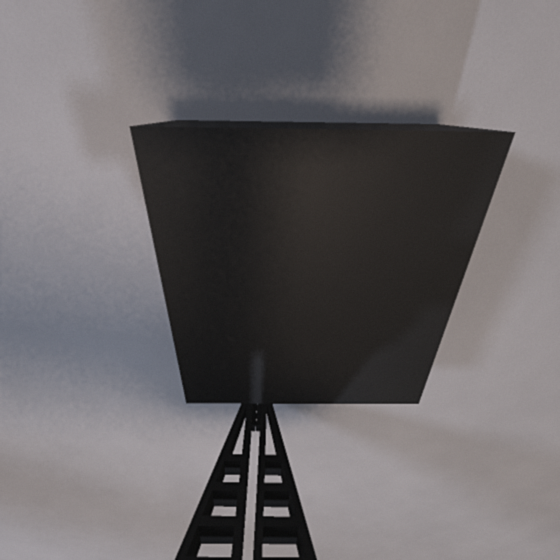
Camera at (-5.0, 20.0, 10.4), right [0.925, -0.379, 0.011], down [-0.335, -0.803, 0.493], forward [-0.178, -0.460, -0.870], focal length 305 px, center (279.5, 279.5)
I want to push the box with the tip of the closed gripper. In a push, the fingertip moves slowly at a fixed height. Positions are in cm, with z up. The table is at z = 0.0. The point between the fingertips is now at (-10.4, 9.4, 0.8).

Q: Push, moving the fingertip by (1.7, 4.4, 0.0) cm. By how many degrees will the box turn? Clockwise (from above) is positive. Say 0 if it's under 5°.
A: 7

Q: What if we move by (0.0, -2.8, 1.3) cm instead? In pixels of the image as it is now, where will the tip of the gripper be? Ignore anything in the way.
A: (280, 460)

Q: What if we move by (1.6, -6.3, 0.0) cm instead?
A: (331, 464)

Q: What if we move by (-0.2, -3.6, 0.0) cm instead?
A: (283, 443)

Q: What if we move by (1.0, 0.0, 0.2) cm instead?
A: (277, 398)
